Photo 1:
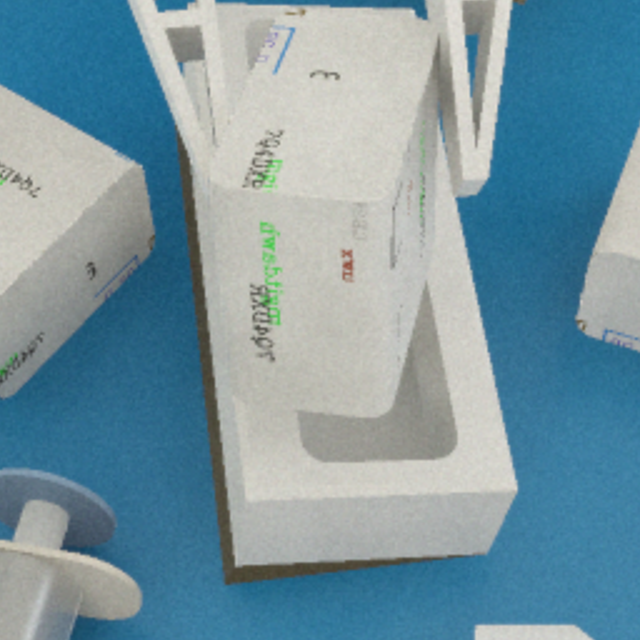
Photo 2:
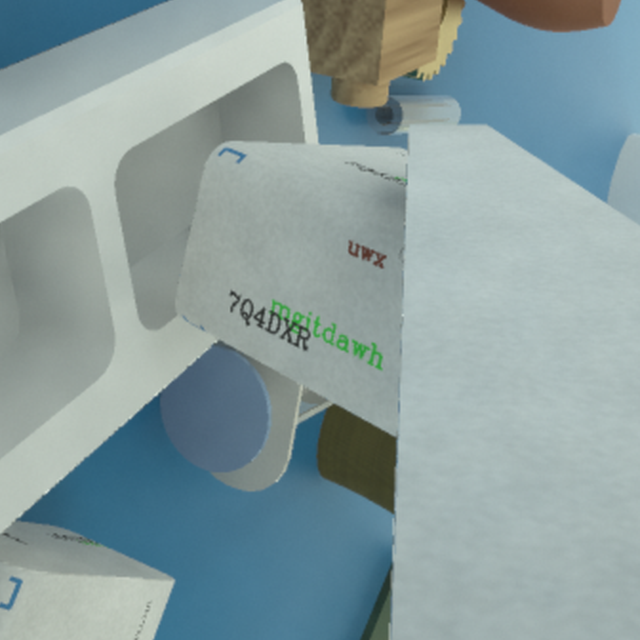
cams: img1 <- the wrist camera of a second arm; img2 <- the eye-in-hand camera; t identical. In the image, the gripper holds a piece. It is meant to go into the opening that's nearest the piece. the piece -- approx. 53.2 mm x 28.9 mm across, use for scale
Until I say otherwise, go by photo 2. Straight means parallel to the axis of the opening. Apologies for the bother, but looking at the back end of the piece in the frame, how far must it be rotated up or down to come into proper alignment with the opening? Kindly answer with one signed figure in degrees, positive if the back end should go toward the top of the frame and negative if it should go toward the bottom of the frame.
+13°

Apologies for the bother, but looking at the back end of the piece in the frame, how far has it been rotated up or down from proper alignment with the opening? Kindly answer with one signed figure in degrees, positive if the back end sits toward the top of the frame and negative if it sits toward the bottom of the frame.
-13°

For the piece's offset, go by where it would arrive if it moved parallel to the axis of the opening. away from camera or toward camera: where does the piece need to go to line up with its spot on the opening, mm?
toward camera, 6 mm

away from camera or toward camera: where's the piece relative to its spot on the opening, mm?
away from camera, 6 mm

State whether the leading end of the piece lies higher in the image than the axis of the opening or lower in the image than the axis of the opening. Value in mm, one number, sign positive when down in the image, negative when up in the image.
5

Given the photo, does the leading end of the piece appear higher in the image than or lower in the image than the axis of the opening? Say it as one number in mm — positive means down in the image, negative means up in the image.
5

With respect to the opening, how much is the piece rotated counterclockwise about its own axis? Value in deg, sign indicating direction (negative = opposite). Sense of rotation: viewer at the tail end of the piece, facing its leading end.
-20

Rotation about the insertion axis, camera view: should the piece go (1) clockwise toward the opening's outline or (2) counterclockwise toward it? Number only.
2

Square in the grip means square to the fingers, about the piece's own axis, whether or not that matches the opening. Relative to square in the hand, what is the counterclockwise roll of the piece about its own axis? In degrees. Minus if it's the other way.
-20

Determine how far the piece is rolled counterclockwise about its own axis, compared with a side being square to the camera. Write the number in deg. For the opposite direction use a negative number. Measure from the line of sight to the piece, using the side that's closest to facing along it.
16

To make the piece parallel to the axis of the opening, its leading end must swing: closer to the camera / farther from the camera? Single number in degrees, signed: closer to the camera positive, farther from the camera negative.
9

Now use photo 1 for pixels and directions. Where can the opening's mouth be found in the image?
[364, 341]

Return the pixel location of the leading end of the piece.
[337, 313]

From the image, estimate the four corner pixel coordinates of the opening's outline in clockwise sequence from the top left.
[271, 232], [417, 232], [462, 458], [304, 464]

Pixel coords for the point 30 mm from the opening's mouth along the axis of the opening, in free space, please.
[390, 237]

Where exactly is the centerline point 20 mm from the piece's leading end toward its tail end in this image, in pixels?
[334, 222]

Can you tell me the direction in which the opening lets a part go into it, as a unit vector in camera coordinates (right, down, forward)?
[-0.15, 0.45, 0.88]

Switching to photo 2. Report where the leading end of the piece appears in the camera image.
[302, 227]

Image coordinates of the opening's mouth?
[225, 186]

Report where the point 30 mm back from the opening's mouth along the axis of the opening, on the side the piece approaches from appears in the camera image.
[386, 203]

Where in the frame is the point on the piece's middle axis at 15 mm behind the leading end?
[372, 257]

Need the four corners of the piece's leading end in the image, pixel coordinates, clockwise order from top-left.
[209, 139], [412, 147], [375, 295], [168, 323]

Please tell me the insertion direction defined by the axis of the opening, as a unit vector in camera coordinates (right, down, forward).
[-0.87, -0.07, 0.48]

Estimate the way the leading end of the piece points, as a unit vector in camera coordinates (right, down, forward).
[-0.74, -0.28, 0.61]

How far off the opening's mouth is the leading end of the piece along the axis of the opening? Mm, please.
12 mm

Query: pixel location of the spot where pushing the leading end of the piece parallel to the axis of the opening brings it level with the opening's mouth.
[240, 219]

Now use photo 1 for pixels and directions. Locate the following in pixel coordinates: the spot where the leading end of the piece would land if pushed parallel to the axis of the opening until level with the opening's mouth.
[328, 354]

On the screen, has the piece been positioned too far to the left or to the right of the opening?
It has been positioned too far to the left.

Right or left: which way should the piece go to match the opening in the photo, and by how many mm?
Right, 6 mm
